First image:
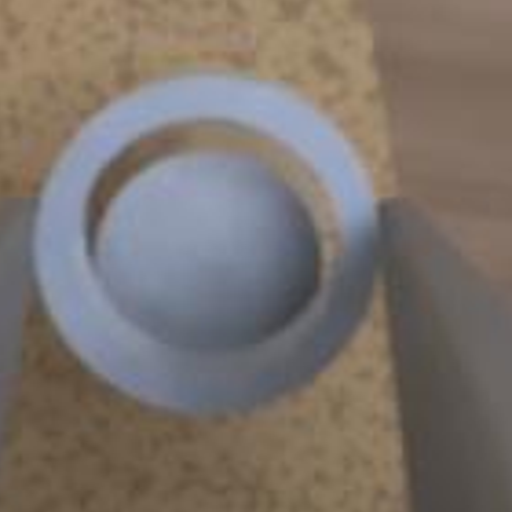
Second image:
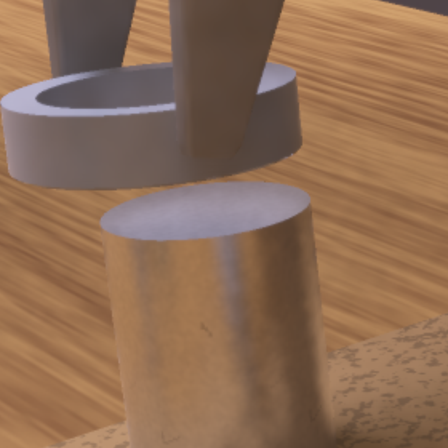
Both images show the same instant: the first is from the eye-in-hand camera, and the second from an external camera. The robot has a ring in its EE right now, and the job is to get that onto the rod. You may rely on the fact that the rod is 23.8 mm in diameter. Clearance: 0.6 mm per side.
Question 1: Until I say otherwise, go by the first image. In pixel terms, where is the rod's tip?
(207, 265)

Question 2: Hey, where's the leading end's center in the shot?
(209, 231)

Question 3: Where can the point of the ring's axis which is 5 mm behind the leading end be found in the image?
(208, 242)

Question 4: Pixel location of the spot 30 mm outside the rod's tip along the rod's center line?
(184, 332)

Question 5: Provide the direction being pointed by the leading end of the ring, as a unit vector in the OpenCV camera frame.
[0.00, -0.10, 0.99]

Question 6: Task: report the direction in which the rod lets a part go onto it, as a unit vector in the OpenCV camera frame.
[0.04, -0.07, 1.00]

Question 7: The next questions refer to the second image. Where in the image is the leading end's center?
(156, 158)

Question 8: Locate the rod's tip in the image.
(205, 209)

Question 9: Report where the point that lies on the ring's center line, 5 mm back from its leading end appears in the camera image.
(151, 113)

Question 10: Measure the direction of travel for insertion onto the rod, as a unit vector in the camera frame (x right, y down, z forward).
[0.09, 0.94, 0.32]

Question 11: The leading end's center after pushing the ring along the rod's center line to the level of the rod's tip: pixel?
(164, 217)

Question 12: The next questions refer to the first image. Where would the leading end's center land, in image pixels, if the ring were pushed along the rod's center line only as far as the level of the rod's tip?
(214, 220)

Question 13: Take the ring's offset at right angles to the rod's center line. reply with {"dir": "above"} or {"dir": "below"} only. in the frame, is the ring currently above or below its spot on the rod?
{"dir": "above"}

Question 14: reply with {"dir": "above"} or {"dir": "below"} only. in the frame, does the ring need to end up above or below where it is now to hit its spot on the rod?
{"dir": "below"}

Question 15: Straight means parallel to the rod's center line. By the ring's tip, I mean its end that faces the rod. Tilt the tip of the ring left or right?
Right

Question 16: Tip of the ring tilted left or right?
Left

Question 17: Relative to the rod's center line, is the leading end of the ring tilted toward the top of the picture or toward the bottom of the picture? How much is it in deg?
up, 2 degrees

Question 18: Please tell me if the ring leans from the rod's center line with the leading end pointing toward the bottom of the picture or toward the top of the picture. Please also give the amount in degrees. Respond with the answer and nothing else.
up, 2 degrees
